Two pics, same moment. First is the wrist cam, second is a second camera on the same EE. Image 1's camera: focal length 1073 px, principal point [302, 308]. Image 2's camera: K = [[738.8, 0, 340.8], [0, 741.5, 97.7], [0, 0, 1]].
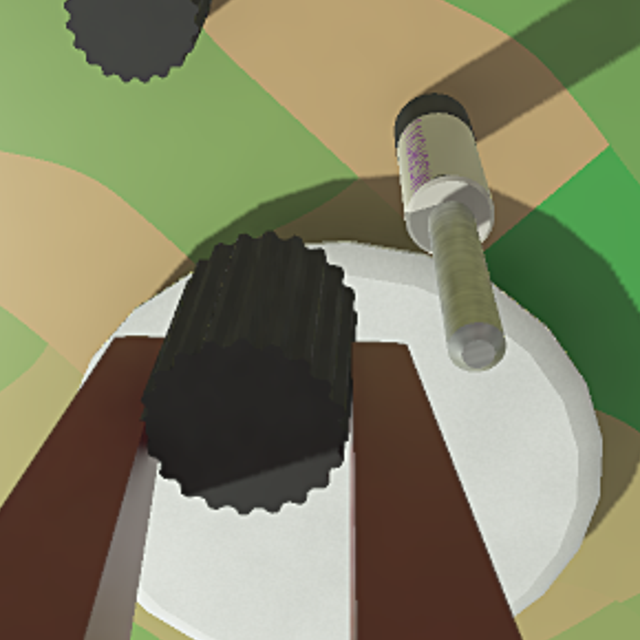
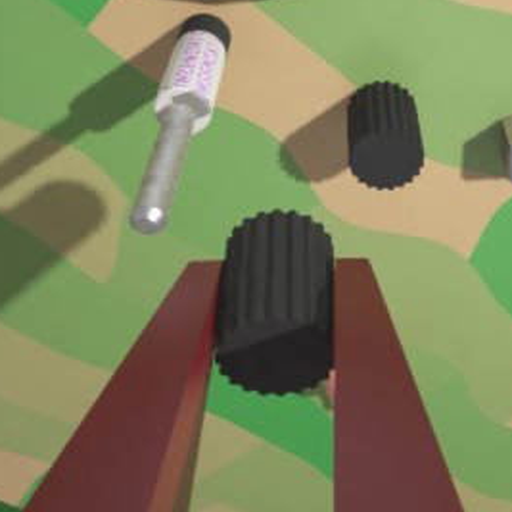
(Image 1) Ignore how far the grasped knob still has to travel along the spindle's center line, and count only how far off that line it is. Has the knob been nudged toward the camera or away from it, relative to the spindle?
Toward it
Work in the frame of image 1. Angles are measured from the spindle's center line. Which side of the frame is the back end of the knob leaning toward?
Left
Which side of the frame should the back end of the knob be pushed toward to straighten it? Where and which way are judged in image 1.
Right
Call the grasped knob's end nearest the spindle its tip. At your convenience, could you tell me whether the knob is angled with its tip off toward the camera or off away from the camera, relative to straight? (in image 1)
Away
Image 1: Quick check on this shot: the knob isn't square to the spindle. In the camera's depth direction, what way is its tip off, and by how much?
Away from the camera, 2°
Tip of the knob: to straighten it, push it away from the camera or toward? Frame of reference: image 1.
Toward
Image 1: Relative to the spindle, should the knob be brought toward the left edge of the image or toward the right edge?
It should be brought toward the right edge.
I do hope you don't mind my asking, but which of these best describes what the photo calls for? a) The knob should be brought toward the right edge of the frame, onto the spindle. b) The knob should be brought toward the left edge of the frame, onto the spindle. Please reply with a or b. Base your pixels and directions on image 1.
a
